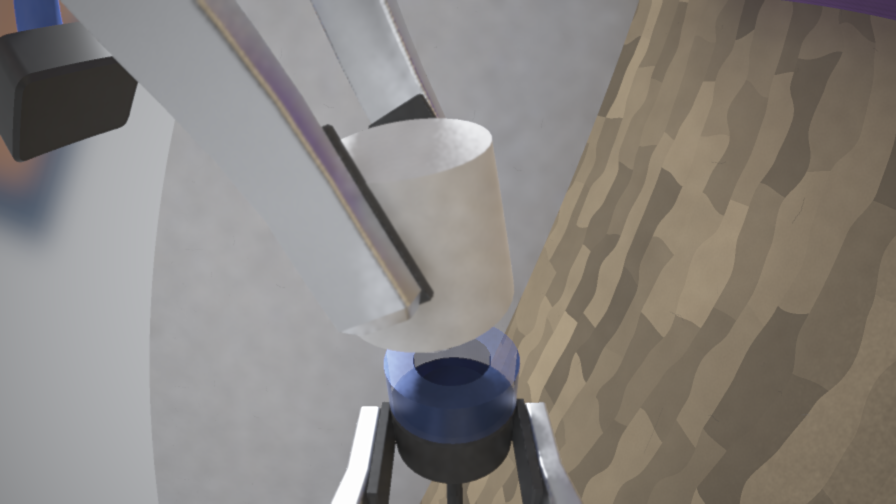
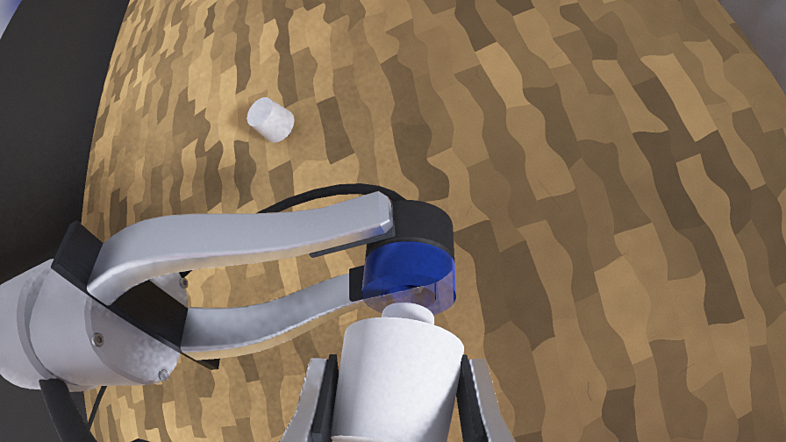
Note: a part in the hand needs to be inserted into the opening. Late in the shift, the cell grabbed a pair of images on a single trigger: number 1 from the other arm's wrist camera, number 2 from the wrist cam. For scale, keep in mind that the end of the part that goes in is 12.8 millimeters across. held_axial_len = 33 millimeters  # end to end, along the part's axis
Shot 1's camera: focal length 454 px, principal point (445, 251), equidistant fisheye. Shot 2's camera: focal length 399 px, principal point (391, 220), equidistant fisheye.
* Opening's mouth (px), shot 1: (451, 358)
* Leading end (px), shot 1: (433, 327)
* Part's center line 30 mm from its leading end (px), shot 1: (406, 165)
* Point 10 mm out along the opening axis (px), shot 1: (450, 313)
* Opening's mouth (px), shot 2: (408, 298)
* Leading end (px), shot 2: (408, 315)
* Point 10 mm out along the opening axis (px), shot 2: (407, 333)
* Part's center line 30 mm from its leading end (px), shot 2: (388, 436)
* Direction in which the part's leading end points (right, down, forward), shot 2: [0.16, -0.74, 0.65]
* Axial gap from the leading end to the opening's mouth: 6 mm
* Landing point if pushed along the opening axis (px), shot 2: (409, 292)
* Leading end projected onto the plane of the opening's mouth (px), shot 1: (435, 355)

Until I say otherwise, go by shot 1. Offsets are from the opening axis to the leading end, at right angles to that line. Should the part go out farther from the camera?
No

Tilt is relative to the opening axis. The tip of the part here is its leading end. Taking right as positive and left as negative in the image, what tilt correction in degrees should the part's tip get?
-5.1°

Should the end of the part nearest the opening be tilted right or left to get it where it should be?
left

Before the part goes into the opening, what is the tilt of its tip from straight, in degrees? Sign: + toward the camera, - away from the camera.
-4.6°

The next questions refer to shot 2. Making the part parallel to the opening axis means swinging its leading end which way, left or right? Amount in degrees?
Left, 6.0°

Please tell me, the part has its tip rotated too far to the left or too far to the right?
Too far to the right.
